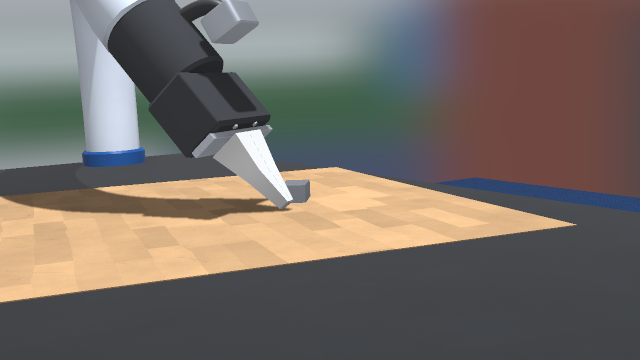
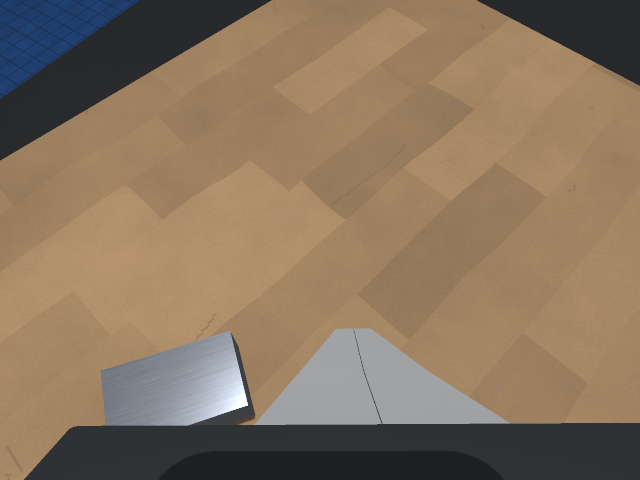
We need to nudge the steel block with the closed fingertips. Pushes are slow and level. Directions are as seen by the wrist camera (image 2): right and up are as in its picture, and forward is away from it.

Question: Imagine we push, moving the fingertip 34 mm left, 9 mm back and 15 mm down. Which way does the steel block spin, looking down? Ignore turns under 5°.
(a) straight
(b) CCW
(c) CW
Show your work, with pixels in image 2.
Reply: The push goes from (353, 342) to (240, 401).
In image 2, it goes mostly left.
The center of mass is at (180, 393). Projected to the push's height, it's at (183, 396).
The push's line passes below the center of mass.
Pushing left, below the center of mass, turns it clockwise.
Answer: c
